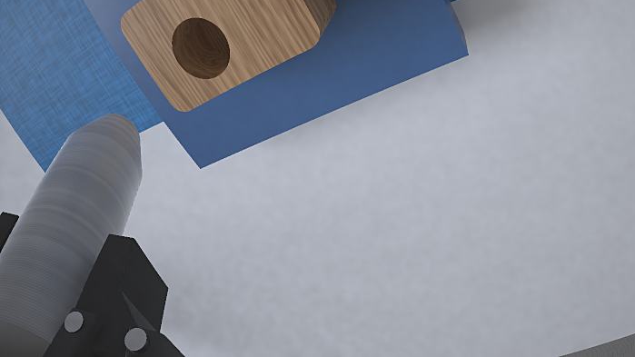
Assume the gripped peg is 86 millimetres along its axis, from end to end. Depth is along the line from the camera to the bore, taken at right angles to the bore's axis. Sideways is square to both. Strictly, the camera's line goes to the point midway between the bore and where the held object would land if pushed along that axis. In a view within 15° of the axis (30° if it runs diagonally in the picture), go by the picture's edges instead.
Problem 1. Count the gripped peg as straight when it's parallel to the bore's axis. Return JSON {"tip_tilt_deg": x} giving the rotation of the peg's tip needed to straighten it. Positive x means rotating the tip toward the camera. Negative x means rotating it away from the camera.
{"tip_tilt_deg": 13}
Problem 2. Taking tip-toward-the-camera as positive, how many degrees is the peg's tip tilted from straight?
-13 degrees
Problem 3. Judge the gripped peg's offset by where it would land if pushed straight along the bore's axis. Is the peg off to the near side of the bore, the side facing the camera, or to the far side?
far
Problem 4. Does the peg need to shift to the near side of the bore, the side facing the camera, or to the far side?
near
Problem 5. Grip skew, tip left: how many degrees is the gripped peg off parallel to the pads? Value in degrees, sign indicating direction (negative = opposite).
15
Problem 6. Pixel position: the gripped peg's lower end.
(116, 137)
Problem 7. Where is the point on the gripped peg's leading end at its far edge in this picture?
(104, 152)
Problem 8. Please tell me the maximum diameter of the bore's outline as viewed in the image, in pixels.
65 px
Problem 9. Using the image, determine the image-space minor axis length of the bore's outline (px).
54 px
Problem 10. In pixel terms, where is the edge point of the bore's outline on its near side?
(220, 29)
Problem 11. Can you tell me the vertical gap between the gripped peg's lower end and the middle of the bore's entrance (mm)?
68 mm
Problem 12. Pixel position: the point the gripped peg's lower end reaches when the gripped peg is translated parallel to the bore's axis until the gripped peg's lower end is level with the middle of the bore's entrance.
(196, 51)
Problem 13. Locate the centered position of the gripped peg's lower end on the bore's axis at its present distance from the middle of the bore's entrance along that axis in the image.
(119, 134)
